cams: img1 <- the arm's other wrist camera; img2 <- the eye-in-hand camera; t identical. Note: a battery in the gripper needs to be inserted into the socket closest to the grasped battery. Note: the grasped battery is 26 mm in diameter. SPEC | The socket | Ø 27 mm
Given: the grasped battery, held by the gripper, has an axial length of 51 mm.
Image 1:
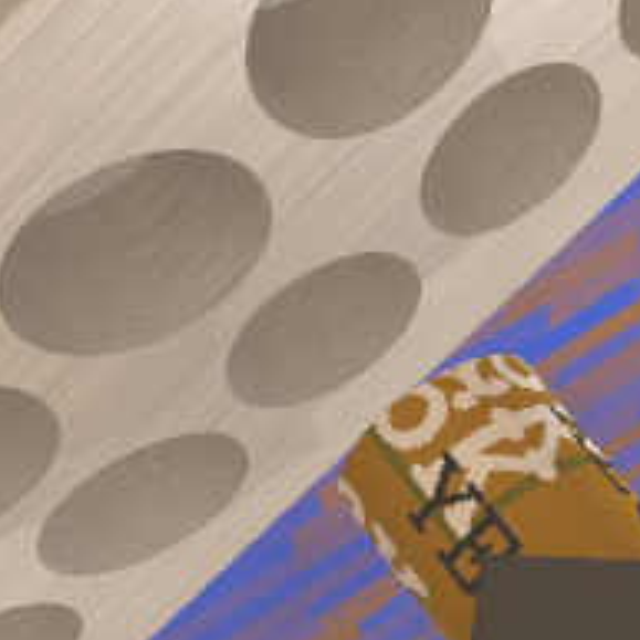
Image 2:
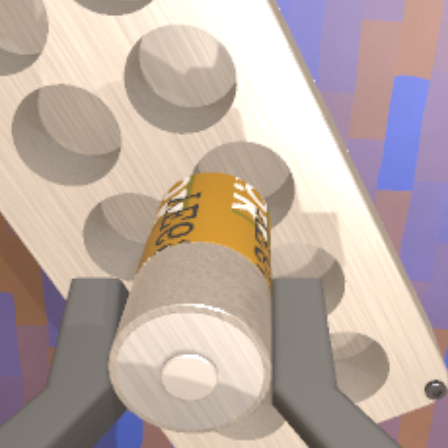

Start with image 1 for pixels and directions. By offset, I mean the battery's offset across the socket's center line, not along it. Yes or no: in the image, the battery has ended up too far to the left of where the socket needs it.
No

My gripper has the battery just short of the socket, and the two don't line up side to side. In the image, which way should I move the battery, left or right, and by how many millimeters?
Left, 2.9 mm

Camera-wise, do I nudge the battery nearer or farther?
farther

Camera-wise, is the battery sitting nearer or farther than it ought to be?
nearer

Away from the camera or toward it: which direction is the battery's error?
Toward the camera.
